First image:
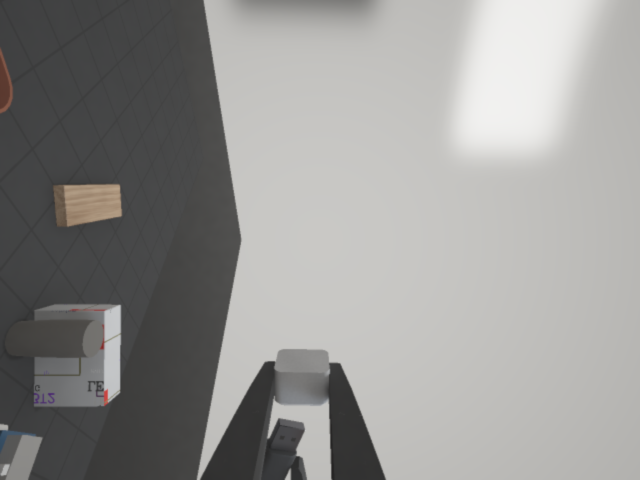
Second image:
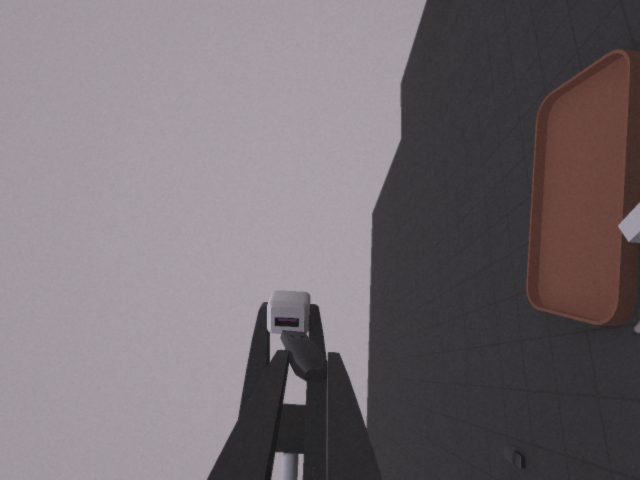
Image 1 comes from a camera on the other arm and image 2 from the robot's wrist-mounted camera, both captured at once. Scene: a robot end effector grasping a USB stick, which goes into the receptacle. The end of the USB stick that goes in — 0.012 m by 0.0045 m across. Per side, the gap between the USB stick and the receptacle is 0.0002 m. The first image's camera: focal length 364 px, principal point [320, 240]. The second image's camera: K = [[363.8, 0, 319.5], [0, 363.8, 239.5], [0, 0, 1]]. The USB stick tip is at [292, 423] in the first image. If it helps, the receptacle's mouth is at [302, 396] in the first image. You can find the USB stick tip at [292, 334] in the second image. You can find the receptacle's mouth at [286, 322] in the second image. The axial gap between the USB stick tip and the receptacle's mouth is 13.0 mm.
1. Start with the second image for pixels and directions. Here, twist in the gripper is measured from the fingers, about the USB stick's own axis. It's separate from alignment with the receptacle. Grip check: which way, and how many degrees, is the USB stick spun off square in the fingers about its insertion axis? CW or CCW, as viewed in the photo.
CW 14.5°

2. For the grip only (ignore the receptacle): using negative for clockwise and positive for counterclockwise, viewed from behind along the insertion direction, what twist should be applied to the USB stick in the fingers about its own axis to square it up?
14.5°

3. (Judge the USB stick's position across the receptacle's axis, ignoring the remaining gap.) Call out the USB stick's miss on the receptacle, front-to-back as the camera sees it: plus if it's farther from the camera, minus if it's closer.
-1.0 mm

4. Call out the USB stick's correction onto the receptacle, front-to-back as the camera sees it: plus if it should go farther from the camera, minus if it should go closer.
+1.0 mm

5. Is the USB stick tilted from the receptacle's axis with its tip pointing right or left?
left

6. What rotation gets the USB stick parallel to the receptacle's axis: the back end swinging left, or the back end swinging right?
left

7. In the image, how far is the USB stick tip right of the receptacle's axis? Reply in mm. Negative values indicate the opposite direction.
+4.2

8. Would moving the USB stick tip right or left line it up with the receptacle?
left

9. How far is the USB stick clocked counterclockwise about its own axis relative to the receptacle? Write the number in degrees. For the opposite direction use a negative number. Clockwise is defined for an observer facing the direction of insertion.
-14.4

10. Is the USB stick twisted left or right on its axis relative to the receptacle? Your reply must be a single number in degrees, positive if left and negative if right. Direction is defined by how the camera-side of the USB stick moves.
-14.4
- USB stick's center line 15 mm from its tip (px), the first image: [278, 452]
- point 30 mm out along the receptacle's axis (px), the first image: [301, 459]
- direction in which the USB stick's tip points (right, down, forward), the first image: [0.39, -0.91, -0.16]
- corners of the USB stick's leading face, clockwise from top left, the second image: [282, 329], [305, 331], [302, 340], [279, 338]
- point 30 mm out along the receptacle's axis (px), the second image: [279, 354]
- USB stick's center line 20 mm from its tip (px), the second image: [305, 357]
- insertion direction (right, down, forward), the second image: [0.02, -0.26, 0.97]
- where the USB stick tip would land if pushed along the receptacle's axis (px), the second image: [295, 322]
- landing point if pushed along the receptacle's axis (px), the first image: [292, 396]

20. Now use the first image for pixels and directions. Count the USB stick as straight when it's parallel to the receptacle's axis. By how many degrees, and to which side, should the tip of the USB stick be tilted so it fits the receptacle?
21.6° to the left
